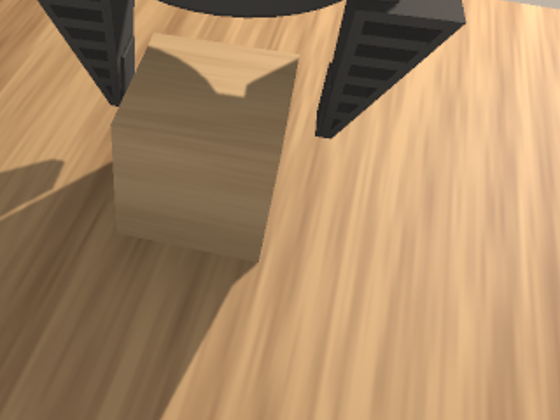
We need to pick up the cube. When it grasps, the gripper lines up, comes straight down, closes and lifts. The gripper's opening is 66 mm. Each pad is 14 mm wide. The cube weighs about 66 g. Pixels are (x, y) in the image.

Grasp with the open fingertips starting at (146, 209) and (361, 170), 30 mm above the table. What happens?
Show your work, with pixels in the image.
Way in: clear.
The fingers overlap it by 17 mm from their tips.
They meet a corner or a slope.
That's too steep for friction to hold.
Answer: It slips out as the fingers close.
